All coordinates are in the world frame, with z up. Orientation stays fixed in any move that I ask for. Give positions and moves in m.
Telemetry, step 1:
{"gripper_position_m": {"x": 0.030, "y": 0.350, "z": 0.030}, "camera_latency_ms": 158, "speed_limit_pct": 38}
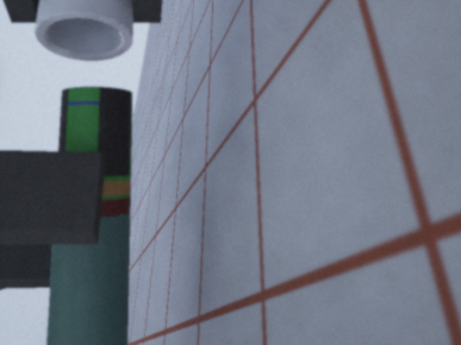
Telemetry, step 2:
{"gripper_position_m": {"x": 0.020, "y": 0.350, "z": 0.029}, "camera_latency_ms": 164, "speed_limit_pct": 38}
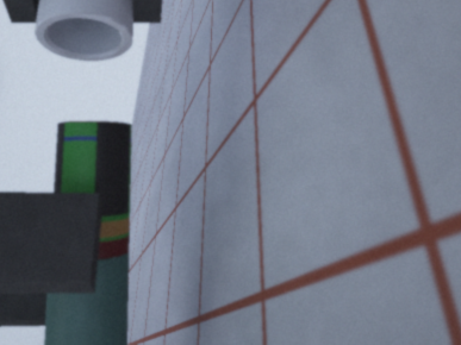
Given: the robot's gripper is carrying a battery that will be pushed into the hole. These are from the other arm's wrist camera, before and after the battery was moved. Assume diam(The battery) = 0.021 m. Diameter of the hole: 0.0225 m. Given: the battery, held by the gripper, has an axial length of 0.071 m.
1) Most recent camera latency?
164 ms
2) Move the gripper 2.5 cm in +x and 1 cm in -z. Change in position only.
{"x": 0.025, "y": 0.000, "z": -0.010}
